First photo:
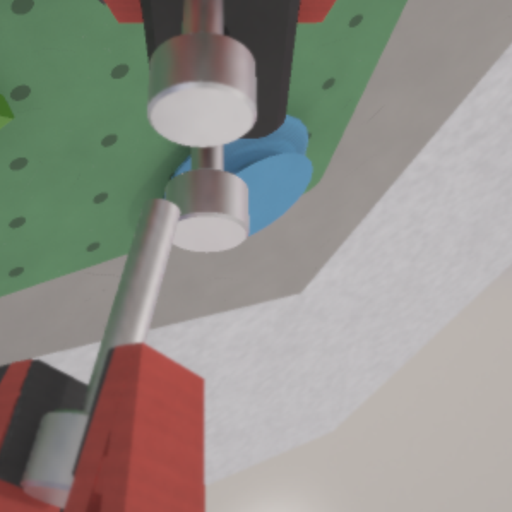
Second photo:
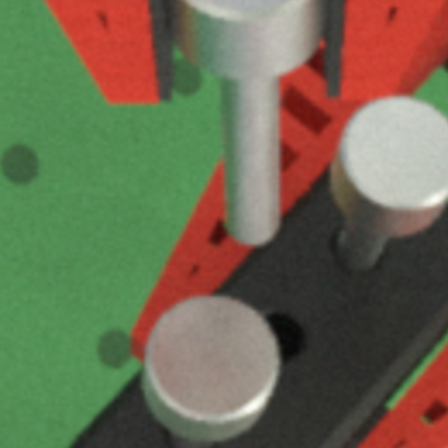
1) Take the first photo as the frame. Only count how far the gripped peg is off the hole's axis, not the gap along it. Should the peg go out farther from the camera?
No
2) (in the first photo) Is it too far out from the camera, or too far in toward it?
Too far out from the camera, 3.1 mm.
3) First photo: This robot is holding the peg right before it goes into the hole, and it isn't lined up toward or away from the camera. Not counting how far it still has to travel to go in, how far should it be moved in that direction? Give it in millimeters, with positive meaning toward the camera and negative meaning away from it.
+3.1 mm
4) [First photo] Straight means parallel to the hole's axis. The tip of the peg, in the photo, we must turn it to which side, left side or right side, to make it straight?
left
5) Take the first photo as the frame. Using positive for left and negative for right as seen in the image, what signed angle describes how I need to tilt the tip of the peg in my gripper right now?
12°
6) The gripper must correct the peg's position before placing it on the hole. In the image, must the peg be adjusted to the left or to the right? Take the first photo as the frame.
To the right
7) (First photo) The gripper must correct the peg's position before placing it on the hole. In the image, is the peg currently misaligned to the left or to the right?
To the left
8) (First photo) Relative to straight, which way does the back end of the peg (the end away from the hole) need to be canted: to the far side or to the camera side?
Far side
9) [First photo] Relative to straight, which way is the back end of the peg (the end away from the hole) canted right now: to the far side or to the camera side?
Camera side
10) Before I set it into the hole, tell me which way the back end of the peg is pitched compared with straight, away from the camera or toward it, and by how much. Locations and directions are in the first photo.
Toward the camera by 2°
